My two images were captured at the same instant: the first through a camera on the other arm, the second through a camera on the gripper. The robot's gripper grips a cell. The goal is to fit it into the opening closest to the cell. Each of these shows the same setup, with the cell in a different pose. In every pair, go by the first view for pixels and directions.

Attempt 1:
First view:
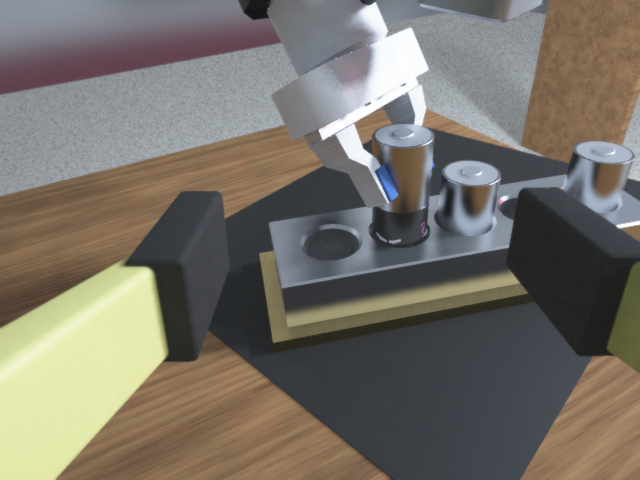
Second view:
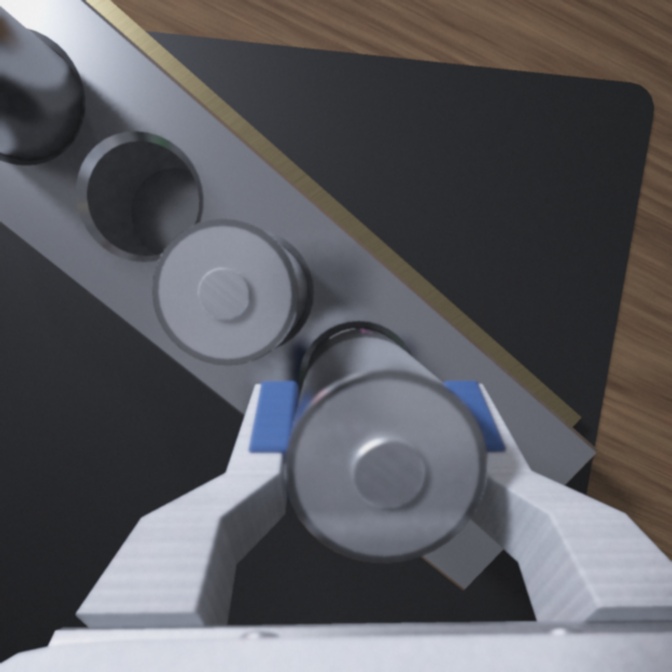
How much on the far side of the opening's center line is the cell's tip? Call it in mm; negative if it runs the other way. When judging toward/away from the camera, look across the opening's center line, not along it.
0.0
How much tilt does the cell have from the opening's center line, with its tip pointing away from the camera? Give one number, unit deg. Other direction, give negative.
0
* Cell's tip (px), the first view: (399, 228)
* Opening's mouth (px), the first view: (399, 229)
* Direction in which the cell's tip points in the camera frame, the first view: [0.06, 0.81, 0.58]

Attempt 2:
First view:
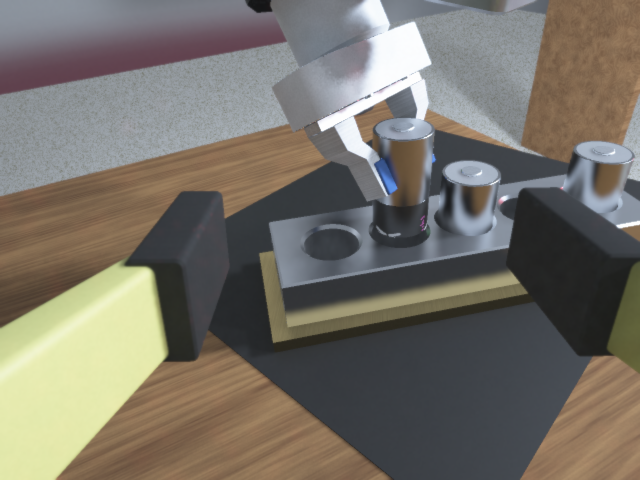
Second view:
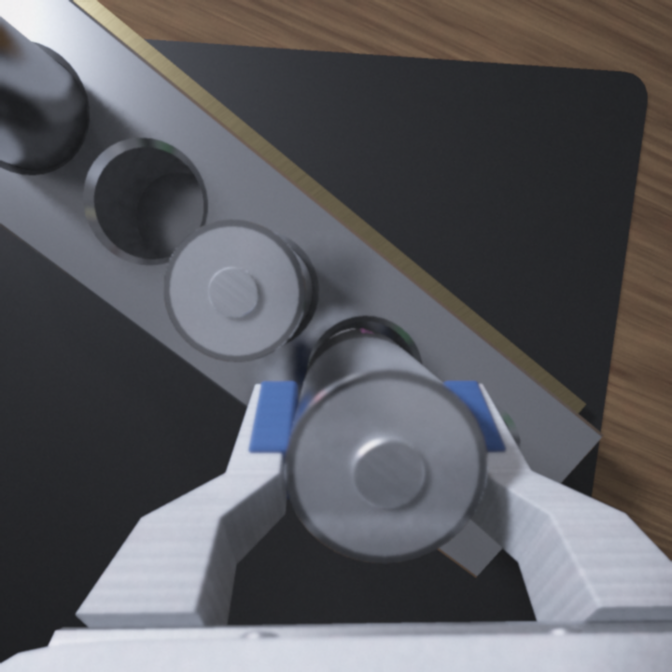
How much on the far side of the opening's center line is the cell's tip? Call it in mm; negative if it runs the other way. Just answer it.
2.9
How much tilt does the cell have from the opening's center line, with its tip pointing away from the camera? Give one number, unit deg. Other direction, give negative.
0
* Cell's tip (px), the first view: (399, 222)
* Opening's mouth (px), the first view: (399, 229)
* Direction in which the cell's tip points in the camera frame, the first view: [0.06, 0.81, 0.58]

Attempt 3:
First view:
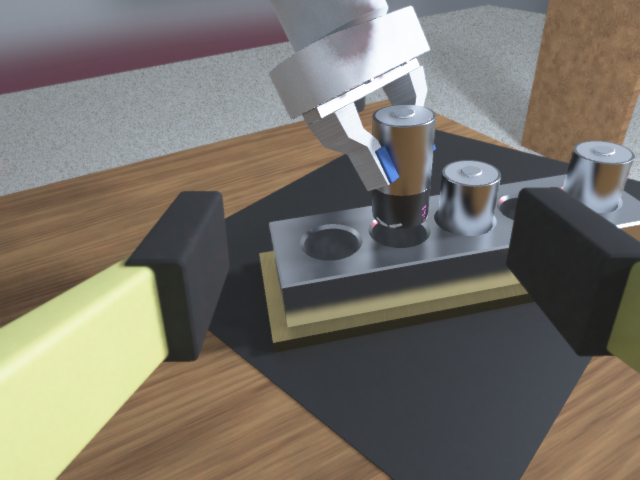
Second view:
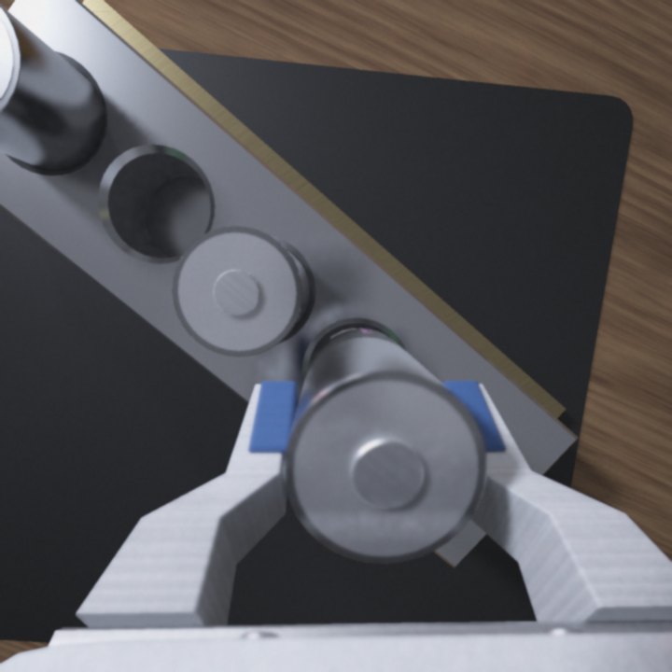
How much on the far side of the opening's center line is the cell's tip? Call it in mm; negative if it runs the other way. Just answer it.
0.0
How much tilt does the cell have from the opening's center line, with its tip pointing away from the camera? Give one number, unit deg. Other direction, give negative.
0
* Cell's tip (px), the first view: (399, 213)
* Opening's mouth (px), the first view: (399, 229)
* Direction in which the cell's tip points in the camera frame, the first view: [0.06, 0.82, 0.57]

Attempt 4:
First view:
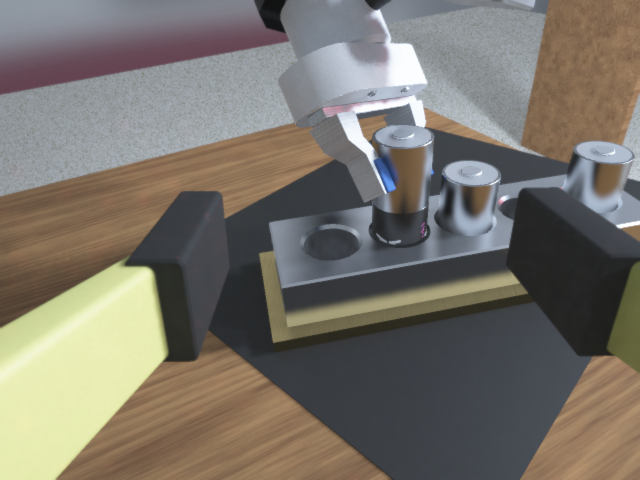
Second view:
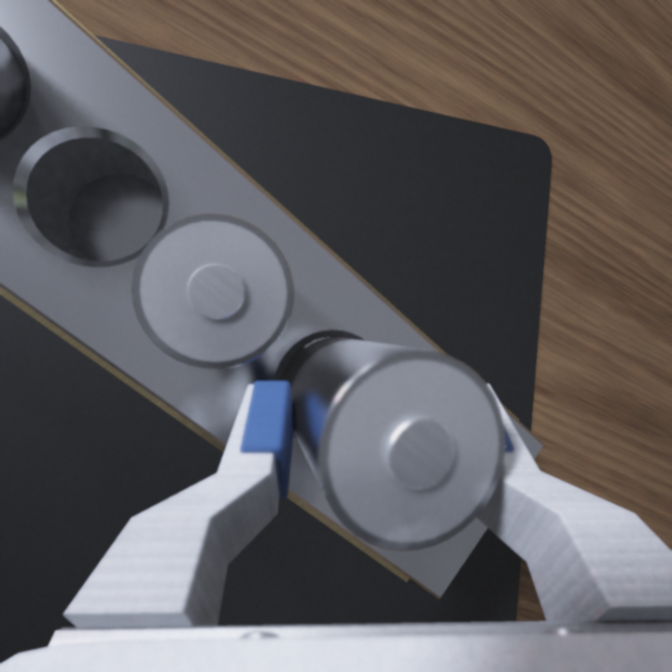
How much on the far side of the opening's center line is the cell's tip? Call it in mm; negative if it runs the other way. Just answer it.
0.0
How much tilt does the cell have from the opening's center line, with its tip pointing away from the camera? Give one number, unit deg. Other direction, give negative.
0
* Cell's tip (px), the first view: (399, 229)
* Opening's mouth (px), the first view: (399, 229)
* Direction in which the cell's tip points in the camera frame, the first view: [0.06, 0.82, 0.57]

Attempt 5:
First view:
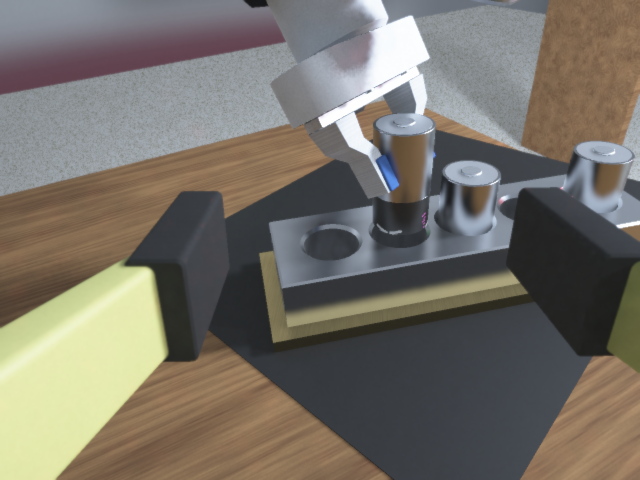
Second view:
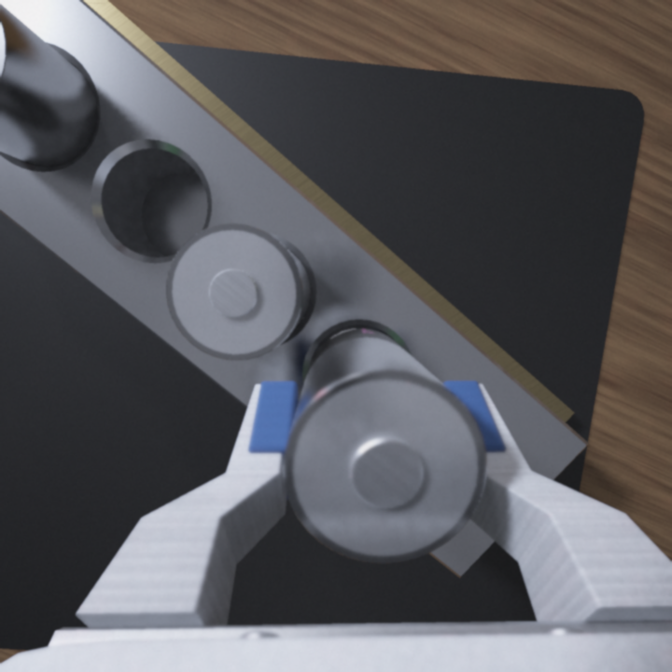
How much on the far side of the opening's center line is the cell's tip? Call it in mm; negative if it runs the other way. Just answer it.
0.2
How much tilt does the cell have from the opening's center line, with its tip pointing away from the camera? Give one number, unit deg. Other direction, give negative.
0
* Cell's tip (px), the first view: (399, 220)
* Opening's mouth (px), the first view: (399, 229)
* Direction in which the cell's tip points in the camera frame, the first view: [0.06, 0.82, 0.57]
